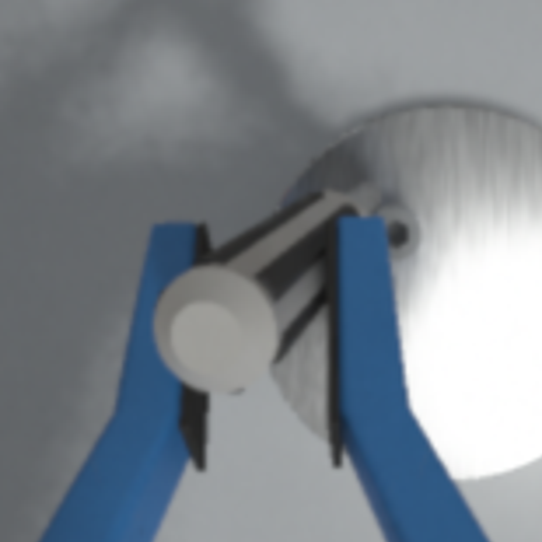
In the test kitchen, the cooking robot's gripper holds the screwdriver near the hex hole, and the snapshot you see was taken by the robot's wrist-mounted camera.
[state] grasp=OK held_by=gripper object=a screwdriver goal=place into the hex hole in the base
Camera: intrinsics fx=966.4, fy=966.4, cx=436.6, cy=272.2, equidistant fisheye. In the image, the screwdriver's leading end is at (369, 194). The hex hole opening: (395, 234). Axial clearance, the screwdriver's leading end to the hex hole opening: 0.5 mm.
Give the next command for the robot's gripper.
Swing the screwdriver's rear end 8° right, pivoting on its tip. Move the screwdriver 6 mm right and 10 mm down in the image. Then guide it straight in.
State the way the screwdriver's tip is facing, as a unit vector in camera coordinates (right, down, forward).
[0.07, -0.20, 0.98]
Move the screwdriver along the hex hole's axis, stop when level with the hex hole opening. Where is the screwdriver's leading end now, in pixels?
(369, 194)
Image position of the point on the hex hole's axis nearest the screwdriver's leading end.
(395, 235)
